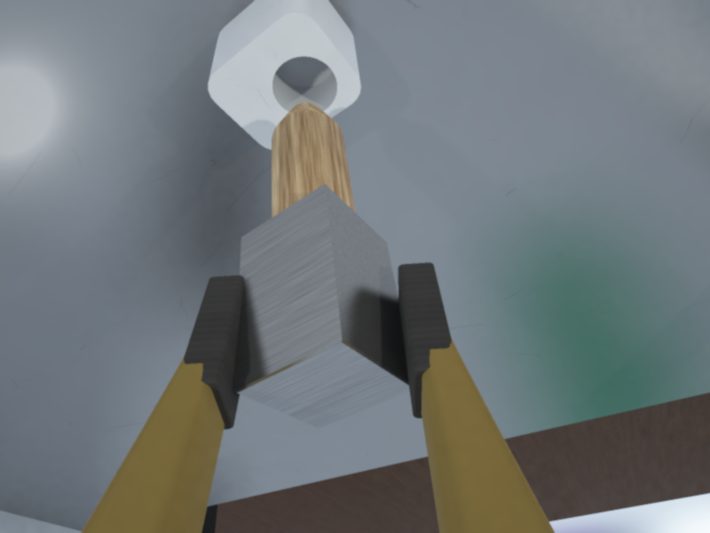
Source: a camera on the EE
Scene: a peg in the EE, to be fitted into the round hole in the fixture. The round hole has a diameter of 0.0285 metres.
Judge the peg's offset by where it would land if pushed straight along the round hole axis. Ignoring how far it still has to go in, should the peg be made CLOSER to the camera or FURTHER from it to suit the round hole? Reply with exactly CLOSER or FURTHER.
CLOSER

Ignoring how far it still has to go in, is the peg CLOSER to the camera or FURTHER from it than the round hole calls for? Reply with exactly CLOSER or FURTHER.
FURTHER

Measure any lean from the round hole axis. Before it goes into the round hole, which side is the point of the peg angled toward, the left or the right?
It's angled toward the left.
